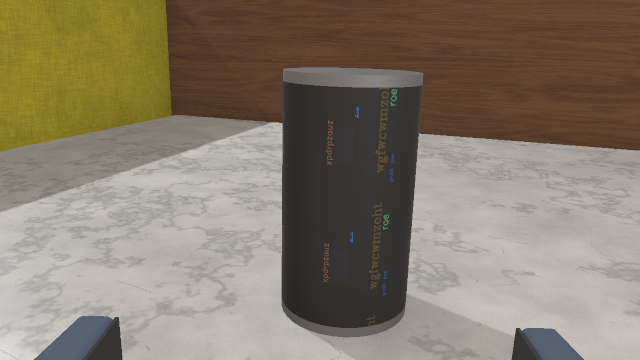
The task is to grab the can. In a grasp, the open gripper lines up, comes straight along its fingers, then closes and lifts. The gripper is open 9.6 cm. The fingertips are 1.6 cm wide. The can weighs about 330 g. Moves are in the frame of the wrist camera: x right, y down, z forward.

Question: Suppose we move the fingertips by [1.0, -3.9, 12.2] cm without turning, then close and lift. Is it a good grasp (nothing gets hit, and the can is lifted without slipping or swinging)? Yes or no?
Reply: Yes
